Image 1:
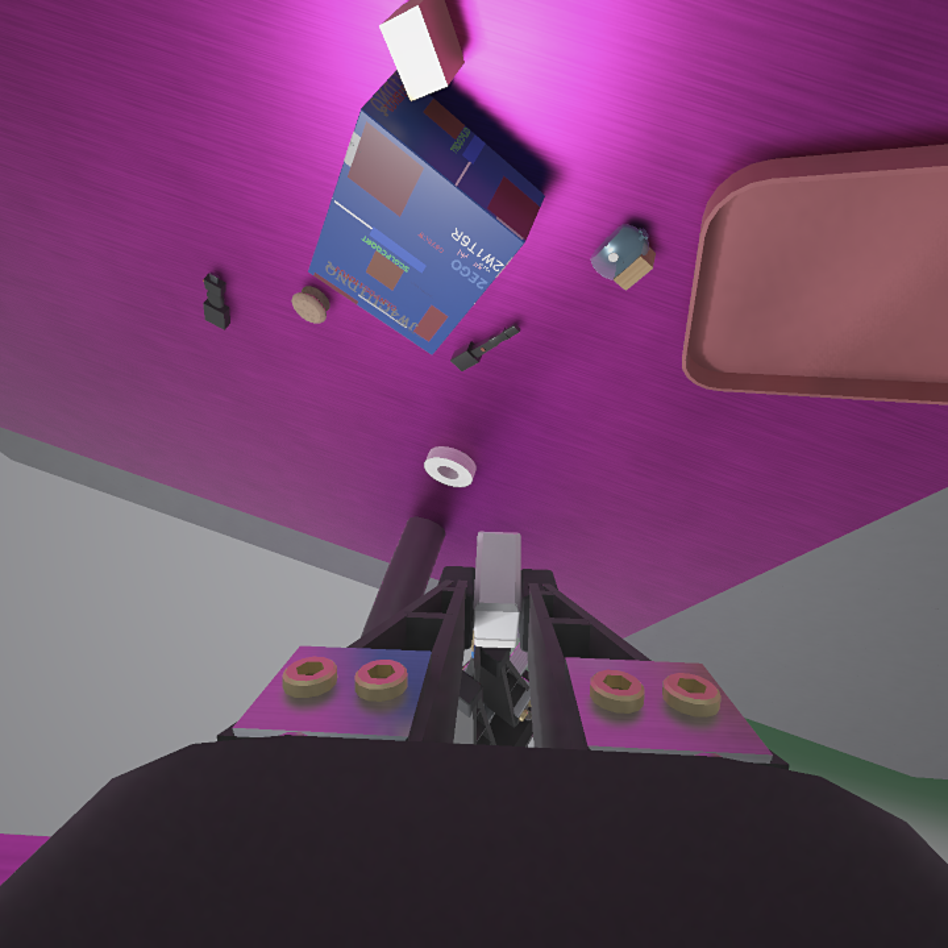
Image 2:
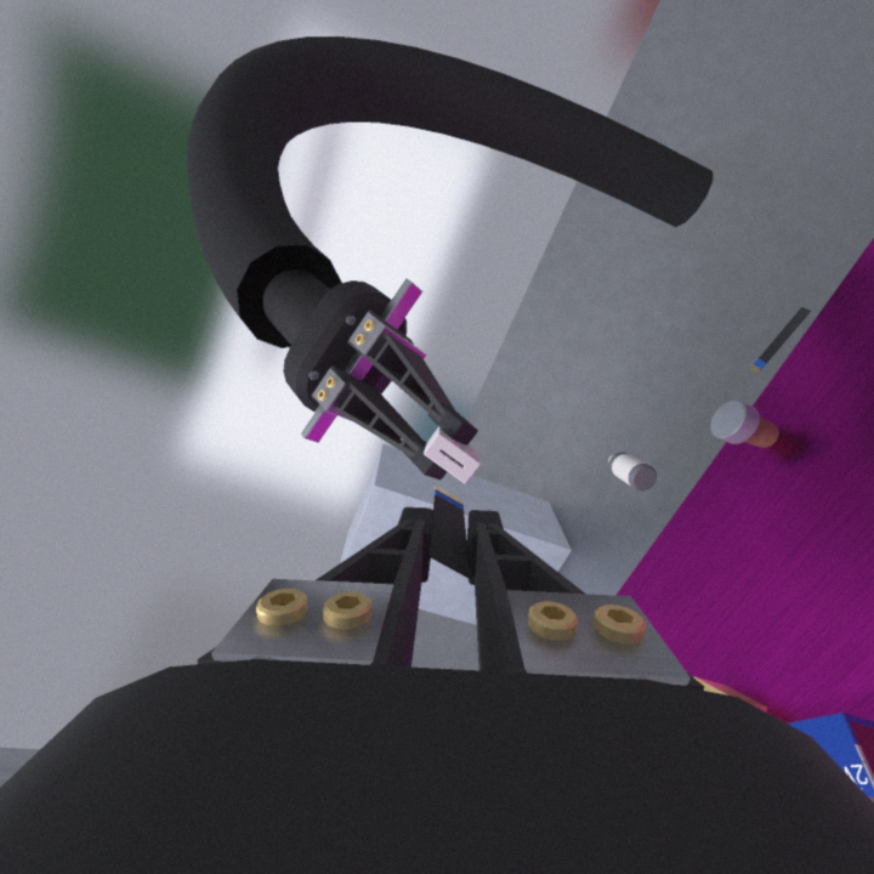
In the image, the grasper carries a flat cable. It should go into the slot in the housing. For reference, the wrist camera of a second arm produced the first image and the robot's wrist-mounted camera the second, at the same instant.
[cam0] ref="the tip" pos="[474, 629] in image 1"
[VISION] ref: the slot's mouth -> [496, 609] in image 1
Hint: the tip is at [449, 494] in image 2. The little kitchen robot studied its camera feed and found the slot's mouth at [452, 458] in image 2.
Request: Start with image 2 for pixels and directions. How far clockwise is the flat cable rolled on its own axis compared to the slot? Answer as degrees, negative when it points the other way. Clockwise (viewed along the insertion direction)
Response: -6
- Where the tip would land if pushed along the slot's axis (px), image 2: [449, 476]
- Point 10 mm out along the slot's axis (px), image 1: [495, 623]
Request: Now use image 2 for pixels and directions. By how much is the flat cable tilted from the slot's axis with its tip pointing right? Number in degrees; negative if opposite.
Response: -1
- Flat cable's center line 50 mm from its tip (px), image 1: [478, 677]
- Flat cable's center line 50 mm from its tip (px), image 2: [449, 554]
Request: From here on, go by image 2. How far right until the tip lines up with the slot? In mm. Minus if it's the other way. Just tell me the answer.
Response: 1
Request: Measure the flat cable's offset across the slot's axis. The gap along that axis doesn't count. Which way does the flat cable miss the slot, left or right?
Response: left
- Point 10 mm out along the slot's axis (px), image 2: [452, 464]
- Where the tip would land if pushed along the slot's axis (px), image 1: [473, 596]
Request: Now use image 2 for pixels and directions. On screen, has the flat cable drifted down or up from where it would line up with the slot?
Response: Down
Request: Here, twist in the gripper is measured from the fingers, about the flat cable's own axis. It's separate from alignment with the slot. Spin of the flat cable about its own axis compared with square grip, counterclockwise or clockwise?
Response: Clockwise
